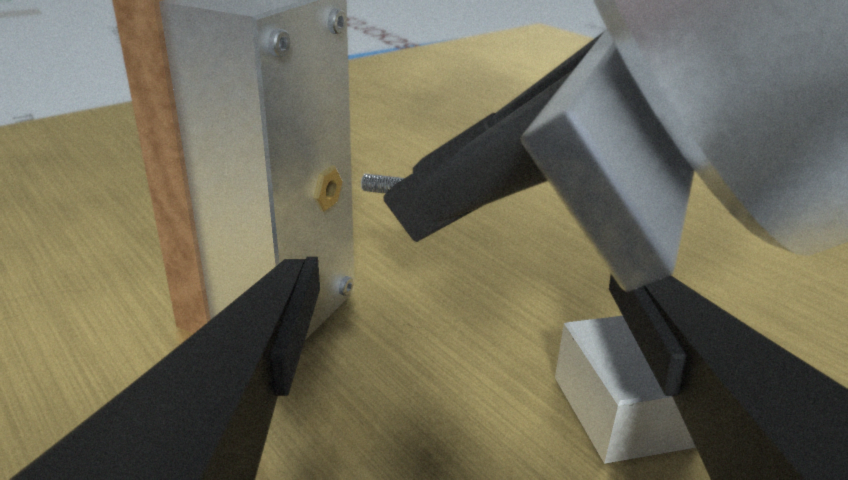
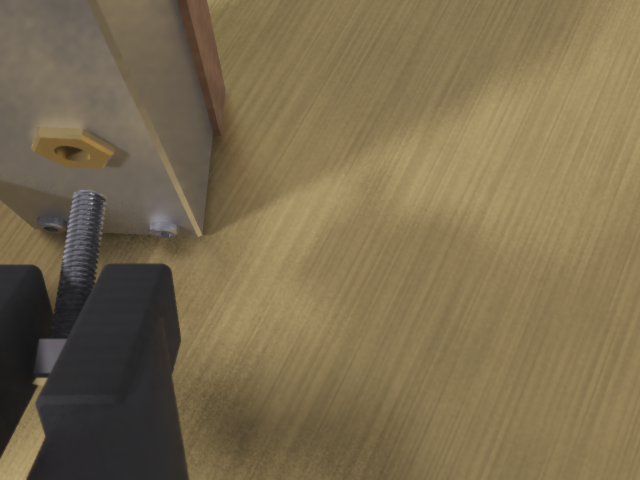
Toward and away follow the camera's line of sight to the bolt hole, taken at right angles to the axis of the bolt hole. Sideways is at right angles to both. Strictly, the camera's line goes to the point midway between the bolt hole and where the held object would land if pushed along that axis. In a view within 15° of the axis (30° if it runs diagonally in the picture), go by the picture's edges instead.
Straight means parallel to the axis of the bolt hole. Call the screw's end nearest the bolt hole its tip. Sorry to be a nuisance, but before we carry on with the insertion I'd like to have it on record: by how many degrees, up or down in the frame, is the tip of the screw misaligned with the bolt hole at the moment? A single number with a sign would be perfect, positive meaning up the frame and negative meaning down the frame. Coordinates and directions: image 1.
-7°
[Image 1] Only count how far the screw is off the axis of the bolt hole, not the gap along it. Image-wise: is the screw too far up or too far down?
Too far up
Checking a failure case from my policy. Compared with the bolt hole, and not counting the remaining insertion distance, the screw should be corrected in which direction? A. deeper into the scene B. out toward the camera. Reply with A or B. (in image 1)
B
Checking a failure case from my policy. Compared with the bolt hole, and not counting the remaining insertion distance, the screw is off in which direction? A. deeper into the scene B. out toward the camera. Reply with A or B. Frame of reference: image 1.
A
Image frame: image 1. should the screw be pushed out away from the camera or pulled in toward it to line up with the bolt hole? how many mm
pulled in toward the camera, 2.4 mm
